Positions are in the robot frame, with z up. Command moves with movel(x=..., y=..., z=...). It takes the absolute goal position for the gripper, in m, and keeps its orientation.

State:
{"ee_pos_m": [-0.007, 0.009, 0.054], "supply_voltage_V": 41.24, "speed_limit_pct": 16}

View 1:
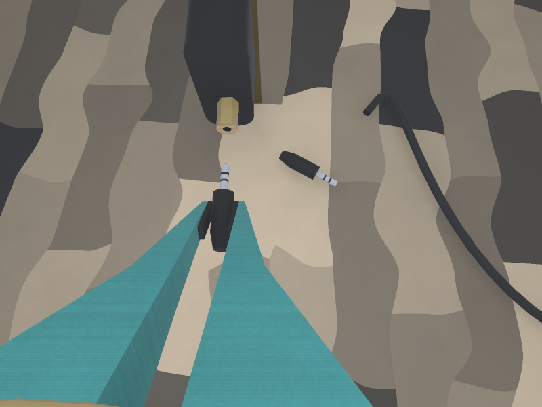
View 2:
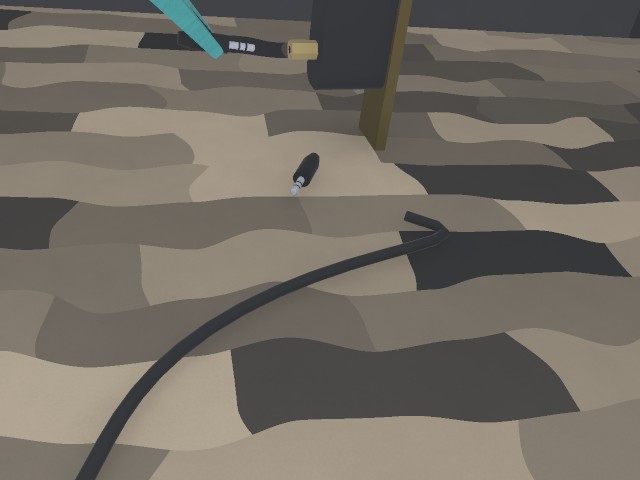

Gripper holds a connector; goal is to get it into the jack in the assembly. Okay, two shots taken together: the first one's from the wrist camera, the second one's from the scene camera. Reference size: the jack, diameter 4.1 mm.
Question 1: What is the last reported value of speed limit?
16%
